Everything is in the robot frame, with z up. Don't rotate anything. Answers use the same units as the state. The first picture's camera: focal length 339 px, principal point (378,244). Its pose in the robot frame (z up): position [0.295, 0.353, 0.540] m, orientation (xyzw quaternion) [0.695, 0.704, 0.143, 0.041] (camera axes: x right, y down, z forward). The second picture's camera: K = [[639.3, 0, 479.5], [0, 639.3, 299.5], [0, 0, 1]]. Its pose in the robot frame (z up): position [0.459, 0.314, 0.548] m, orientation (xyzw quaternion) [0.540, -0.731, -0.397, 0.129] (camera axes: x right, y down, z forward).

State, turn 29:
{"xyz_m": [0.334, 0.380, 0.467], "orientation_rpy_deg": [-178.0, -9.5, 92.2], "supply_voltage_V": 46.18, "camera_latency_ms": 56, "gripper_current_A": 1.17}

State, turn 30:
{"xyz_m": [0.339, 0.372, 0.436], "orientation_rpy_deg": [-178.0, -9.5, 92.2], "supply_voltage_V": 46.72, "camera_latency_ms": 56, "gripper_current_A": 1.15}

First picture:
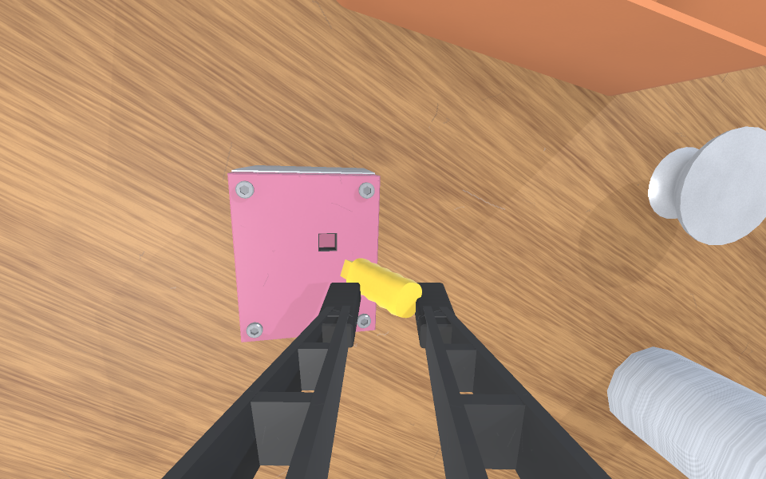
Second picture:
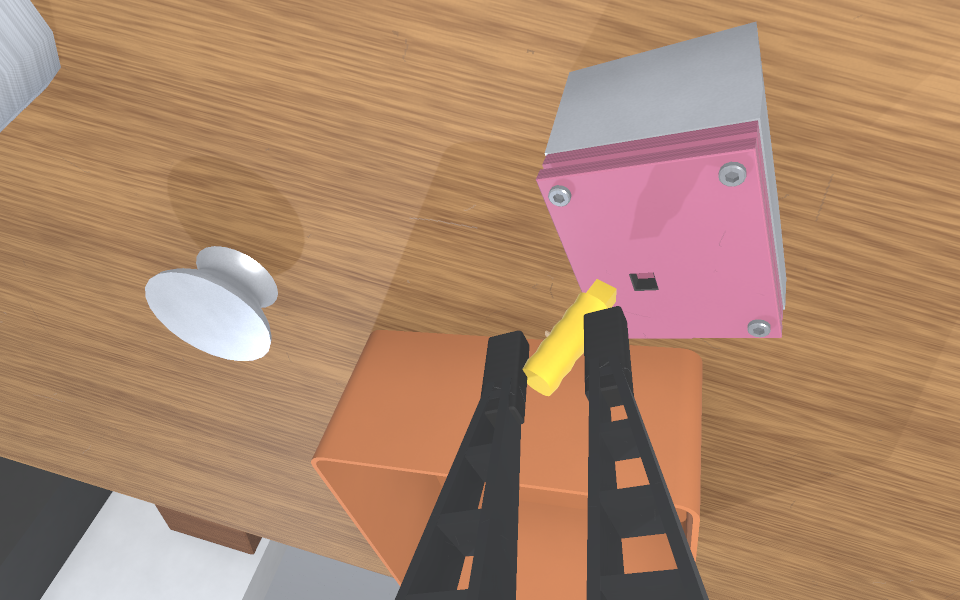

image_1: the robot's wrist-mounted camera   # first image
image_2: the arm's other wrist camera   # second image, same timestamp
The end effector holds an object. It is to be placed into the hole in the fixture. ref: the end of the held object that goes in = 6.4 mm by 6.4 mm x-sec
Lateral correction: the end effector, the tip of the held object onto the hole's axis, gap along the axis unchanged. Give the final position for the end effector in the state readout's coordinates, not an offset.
[0.331, 0.365, 0.437]
